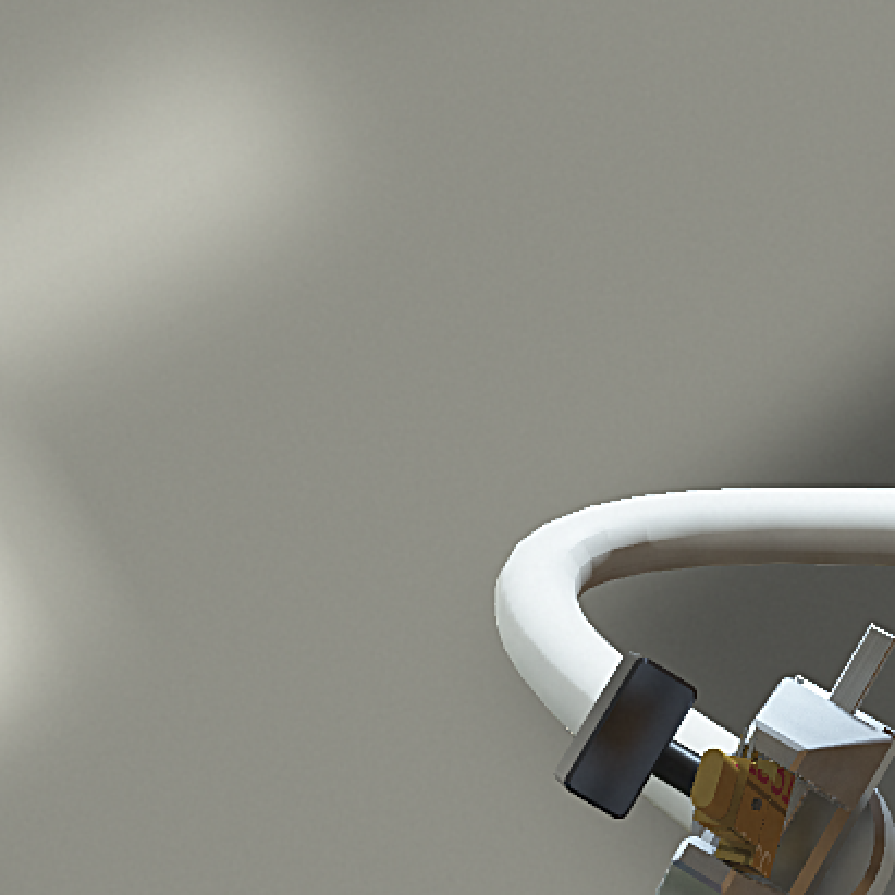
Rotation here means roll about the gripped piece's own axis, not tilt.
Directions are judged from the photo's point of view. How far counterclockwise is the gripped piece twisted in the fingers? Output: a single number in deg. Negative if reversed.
18
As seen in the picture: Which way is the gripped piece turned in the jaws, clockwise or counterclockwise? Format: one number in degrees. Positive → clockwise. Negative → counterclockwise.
-18
